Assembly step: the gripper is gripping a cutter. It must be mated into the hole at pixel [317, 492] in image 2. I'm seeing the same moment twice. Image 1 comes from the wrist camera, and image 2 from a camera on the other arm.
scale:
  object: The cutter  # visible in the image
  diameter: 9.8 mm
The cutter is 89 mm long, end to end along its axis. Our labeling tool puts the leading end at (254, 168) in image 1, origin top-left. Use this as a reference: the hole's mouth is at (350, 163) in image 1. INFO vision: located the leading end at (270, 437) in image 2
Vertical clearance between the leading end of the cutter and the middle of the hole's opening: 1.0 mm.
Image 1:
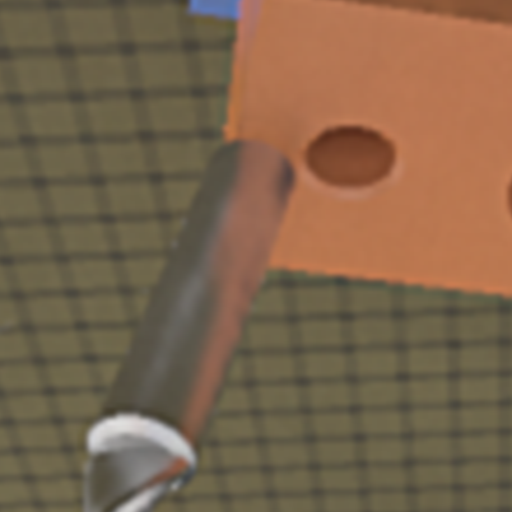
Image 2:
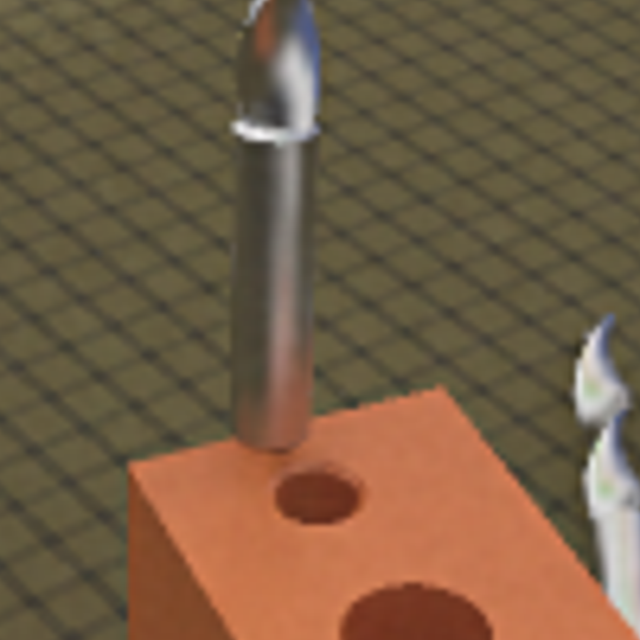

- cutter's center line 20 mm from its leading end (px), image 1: (203, 298)
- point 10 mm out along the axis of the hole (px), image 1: (348, 233)
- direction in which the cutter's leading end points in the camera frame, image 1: [0.16, -0.53, 0.83]
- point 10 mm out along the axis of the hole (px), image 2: (320, 426)
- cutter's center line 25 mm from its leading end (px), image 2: (274, 245)
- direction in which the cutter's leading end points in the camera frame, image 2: [-0.04, 0.88, 0.47]
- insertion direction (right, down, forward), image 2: [-0.06, 0.76, 0.65]
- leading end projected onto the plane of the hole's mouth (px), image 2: (269, 444)
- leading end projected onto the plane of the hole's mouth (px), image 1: (255, 161)
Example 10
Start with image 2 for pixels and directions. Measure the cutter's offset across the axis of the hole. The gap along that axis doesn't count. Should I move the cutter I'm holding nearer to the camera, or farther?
I should move it nearer.
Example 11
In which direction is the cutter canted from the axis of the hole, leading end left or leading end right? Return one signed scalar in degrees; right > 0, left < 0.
1.1
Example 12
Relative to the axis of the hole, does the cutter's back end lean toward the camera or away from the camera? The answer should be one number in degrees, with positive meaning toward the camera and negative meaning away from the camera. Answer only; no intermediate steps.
-12.4
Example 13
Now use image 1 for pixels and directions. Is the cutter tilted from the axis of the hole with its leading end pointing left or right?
right
